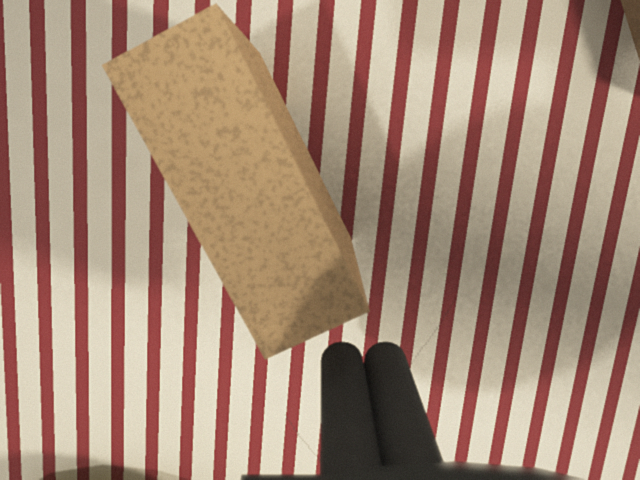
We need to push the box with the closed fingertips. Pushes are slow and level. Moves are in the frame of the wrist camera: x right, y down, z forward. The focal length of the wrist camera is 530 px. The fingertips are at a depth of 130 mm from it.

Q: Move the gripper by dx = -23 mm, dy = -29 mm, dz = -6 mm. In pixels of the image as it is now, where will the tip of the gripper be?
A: (263, 260)

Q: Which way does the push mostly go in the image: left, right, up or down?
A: up

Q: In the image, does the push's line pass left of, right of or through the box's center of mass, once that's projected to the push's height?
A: Left of it

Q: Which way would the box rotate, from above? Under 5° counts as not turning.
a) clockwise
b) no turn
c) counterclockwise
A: a
